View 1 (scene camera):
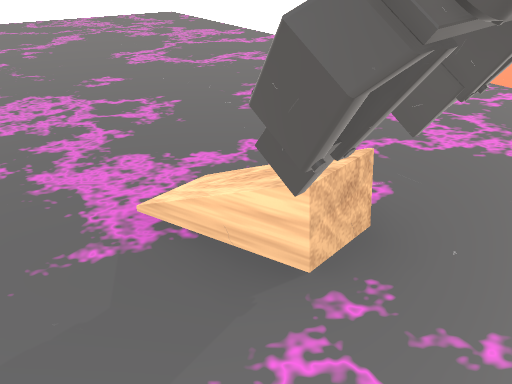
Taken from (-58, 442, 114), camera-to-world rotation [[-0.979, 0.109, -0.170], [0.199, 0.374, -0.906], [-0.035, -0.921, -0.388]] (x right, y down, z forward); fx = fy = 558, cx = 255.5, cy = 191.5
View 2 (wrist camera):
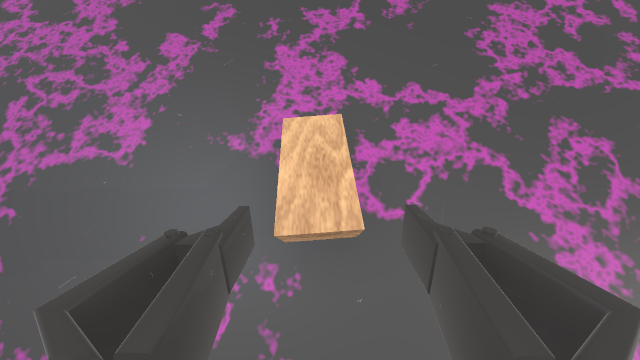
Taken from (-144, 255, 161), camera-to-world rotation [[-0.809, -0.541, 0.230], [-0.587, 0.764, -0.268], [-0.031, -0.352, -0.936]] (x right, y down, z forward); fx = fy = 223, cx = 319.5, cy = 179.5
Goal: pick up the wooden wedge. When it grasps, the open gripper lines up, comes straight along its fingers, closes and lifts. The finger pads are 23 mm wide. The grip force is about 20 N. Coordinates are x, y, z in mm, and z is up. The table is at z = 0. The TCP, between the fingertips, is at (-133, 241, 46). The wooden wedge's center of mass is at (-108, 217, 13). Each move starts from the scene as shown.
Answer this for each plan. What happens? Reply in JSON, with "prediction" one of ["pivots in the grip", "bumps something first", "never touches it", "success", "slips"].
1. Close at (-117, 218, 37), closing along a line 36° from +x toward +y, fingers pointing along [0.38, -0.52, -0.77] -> {"prediction": "slips"}
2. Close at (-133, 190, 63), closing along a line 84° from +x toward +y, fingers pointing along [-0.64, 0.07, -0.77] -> {"prediction": "never touches it"}
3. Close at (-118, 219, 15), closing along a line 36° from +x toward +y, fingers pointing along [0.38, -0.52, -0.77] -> {"prediction": "success"}
